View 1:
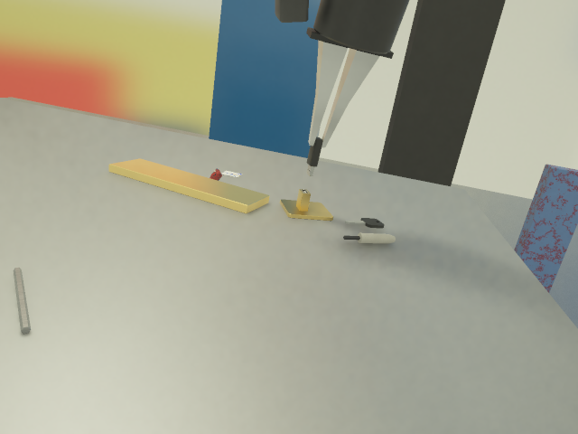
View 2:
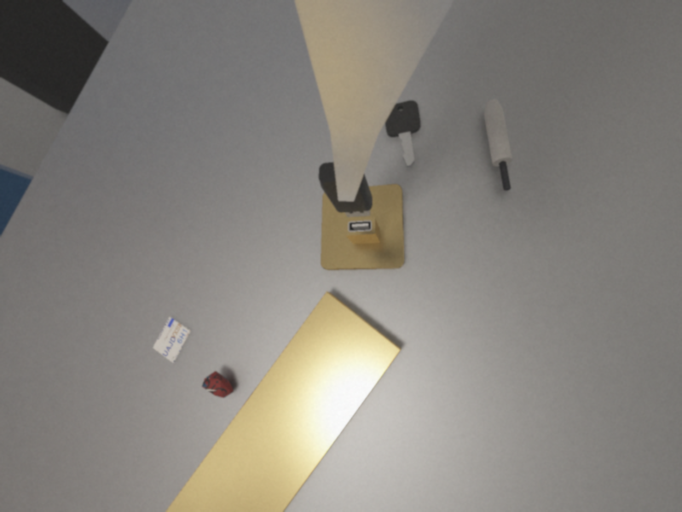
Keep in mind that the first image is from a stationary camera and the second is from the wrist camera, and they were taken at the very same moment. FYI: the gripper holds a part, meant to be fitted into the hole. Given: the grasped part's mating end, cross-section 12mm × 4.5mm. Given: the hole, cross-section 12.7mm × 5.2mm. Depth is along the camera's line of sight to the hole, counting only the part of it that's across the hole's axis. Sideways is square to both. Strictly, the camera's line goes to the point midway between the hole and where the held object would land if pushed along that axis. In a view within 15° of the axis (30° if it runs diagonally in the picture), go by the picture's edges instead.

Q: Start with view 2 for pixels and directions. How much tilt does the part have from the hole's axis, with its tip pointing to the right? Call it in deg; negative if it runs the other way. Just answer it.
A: -1

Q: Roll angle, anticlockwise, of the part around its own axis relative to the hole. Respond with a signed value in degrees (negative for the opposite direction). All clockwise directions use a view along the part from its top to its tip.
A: -1
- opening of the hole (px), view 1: (304, 191)
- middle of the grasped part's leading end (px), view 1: (309, 174)
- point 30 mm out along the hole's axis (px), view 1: (309, 166)
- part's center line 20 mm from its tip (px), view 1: (313, 158)
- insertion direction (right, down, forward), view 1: [-0.16, 0.93, 0.33]
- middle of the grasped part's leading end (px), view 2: (358, 212)
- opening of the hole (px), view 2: (359, 226)
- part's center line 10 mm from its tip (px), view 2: (354, 204)
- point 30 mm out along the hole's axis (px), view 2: (348, 208)
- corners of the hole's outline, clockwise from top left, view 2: (349, 222), (370, 221), (370, 229), (349, 231)
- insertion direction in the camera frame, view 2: [0.26, 0.21, 0.94]
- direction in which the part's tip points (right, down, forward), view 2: [0.26, 0.26, 0.93]
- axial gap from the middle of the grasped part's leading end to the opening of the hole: 21.1 mm
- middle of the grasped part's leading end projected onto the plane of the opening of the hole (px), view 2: (365, 224)
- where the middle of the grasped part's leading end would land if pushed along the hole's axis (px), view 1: (306, 192)

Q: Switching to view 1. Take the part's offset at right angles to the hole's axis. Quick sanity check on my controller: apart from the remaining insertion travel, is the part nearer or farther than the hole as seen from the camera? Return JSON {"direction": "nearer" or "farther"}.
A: {"direction": "nearer"}
